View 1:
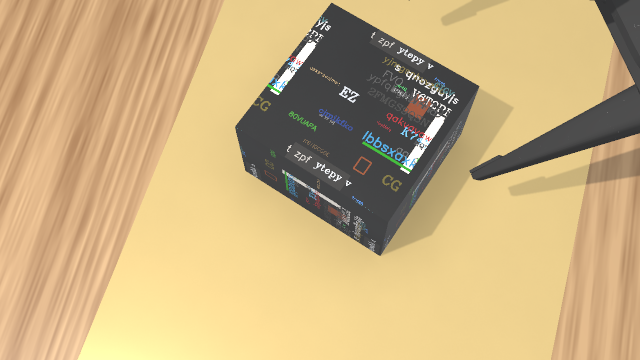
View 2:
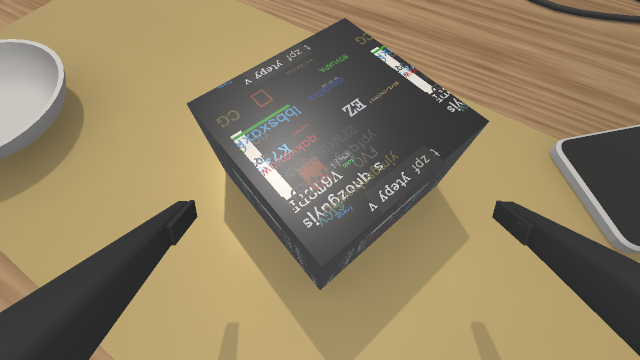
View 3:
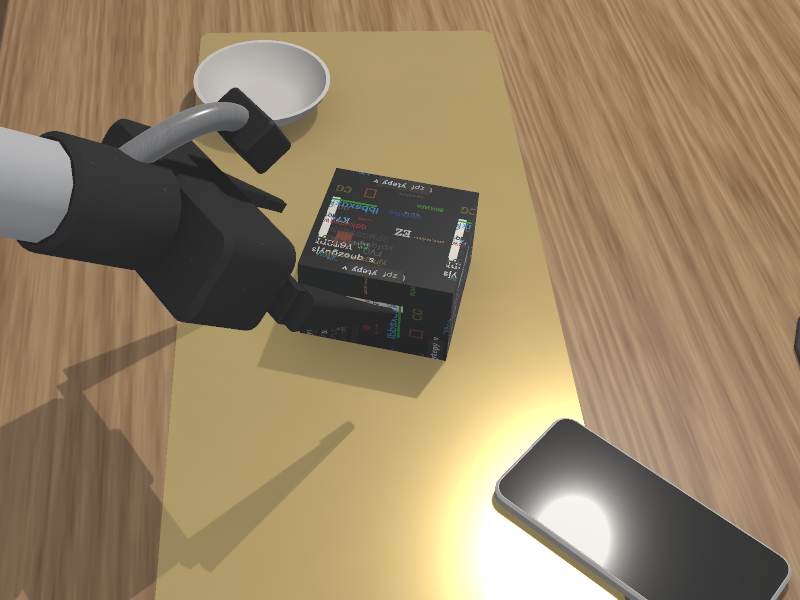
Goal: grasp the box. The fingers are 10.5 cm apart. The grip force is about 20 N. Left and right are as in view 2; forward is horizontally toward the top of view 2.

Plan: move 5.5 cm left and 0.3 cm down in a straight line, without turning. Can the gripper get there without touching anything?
No
